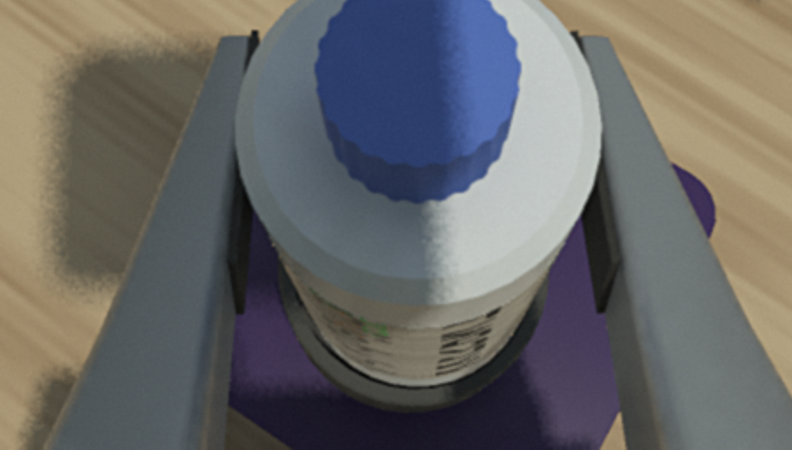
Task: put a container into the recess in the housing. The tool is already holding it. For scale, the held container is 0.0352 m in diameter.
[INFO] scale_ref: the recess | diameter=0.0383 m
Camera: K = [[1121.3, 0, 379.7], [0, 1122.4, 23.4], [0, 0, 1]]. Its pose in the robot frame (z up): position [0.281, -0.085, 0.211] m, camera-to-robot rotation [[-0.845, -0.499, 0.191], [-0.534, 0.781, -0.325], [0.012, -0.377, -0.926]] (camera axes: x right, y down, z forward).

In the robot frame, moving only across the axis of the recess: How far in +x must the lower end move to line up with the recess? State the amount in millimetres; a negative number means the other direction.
1.0

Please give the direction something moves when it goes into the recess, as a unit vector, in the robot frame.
[0.00, 0.00, -1.00]

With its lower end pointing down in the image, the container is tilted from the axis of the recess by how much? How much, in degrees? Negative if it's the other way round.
1

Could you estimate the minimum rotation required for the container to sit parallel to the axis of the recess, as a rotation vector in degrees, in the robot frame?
[0, -3, 0]

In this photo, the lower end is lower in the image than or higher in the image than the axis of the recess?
Lower

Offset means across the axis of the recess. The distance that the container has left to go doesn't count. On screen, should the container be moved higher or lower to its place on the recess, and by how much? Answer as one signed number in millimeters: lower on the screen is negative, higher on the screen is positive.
+1.5 mm

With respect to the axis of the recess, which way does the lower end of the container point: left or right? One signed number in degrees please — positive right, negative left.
2

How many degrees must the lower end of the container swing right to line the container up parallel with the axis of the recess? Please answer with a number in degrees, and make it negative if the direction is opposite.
-2

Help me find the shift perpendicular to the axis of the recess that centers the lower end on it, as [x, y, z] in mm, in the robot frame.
[1.0, -1.1, 0.0]

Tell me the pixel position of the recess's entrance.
(413, 262)

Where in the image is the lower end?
(416, 269)

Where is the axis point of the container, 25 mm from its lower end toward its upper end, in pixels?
(416, 232)

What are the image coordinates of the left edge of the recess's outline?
(292, 261)

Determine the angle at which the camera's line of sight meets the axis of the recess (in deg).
10

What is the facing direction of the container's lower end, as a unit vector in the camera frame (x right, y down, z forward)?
[0.03, 0.40, 0.92]

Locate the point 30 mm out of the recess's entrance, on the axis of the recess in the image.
(422, 221)

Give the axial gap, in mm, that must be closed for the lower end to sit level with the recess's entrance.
Can't tell exactly from nearly end-on: about 0 to 6 mm. A look from the side would help.

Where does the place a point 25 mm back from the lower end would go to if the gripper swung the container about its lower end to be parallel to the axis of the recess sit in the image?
(424, 237)

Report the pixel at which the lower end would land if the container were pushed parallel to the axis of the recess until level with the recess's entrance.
(415, 271)
